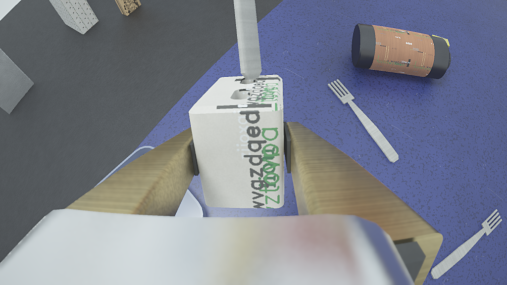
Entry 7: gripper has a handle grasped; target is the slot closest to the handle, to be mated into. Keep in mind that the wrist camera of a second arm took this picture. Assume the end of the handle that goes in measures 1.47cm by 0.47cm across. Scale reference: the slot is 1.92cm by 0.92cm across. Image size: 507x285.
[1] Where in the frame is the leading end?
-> (252, 78)

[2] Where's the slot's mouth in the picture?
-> (248, 80)

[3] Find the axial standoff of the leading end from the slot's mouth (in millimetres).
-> 0.7

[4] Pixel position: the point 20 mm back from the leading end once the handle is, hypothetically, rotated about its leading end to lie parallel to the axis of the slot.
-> (249, 43)

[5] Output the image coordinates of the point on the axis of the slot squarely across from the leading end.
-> (248, 79)

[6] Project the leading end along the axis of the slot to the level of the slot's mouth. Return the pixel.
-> (252, 80)

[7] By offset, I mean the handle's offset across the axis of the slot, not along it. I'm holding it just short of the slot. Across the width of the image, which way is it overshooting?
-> To the right.

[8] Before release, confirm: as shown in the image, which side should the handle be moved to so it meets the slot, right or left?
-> Left

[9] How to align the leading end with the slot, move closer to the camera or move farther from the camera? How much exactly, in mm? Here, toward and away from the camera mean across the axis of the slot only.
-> Hard to tell from this view: probably between 2.0 mm closer and 10.0 mm farther. A closer look or another angle would help.

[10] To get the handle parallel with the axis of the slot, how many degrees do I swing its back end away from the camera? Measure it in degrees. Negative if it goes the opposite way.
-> -9

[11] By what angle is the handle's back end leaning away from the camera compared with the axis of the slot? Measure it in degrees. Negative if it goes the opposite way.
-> 9

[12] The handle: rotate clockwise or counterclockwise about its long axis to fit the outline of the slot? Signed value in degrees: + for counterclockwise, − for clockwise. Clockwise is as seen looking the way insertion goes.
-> 37
